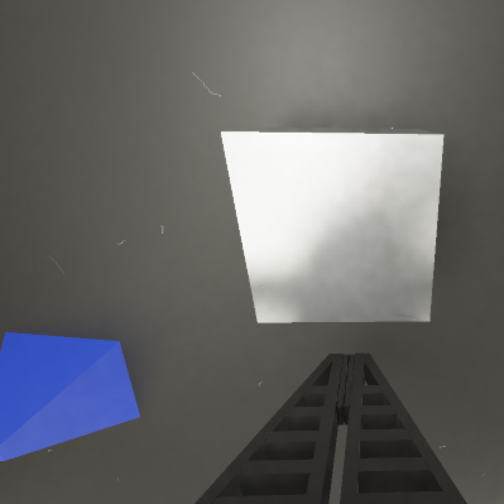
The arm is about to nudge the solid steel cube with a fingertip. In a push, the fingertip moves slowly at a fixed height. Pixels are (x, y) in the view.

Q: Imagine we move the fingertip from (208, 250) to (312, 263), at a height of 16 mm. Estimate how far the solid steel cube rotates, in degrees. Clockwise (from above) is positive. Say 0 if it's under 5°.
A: -35
